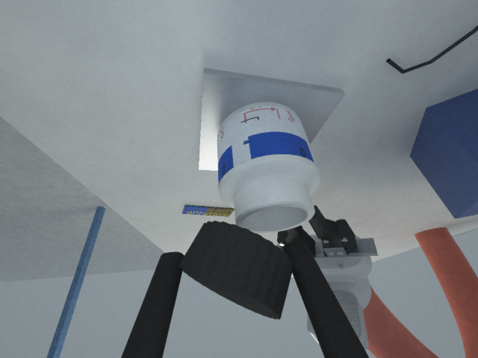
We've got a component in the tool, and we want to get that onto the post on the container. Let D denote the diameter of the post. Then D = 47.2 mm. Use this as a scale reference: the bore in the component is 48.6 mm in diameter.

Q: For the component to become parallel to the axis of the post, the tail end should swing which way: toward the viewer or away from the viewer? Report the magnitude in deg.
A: away, 9.6°
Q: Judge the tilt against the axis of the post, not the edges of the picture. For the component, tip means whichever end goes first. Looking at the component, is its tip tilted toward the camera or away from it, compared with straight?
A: away
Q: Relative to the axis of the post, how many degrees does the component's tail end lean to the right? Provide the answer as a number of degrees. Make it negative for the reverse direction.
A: -27.5
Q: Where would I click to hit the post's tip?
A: (275, 220)
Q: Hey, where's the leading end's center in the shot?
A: (244, 248)
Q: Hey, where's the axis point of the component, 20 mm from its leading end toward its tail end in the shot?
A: (229, 285)
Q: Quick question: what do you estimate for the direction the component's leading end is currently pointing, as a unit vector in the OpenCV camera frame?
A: [0.40, -0.72, 0.57]
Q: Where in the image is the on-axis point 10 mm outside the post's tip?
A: (278, 237)
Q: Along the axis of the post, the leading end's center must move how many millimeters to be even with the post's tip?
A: 14.7 mm
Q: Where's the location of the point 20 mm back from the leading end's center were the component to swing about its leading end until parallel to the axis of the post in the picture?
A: (248, 290)
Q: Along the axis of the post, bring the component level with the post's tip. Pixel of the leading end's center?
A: (242, 223)
